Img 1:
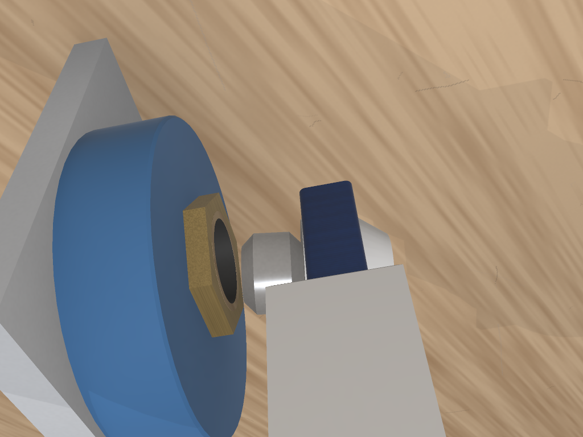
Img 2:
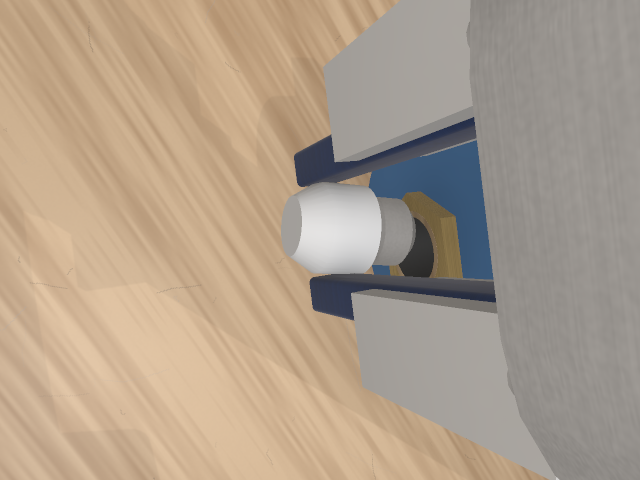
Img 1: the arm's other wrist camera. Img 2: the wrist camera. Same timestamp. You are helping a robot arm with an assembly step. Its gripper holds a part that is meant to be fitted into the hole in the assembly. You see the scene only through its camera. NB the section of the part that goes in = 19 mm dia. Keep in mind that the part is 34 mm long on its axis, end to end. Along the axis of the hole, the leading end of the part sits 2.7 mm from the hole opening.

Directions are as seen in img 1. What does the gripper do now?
Tilt the part's back end 7 degrees toward the top of the picture and 7 degrees nearer to the camera, pivoting on its tip. Shift the part 3.8 mm toward the top of the picture and 4.1 mm nearer to the camera. Then push it straight in.

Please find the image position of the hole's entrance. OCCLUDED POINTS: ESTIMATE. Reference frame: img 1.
(225, 260)

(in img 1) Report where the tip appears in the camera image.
(243, 274)

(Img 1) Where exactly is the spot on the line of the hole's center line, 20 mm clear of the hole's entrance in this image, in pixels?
(312, 246)

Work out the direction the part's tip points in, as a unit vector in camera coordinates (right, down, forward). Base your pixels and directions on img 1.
[-1.00, 0.05, -0.01]

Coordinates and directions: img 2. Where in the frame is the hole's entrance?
(413, 250)

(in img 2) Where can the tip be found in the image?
(402, 232)

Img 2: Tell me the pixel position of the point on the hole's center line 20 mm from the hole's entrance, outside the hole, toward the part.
(351, 260)

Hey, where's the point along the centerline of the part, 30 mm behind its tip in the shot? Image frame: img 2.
(305, 226)

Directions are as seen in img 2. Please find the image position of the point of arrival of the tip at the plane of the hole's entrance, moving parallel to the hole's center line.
(410, 231)

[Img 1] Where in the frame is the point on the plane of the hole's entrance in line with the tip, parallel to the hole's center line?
(232, 276)
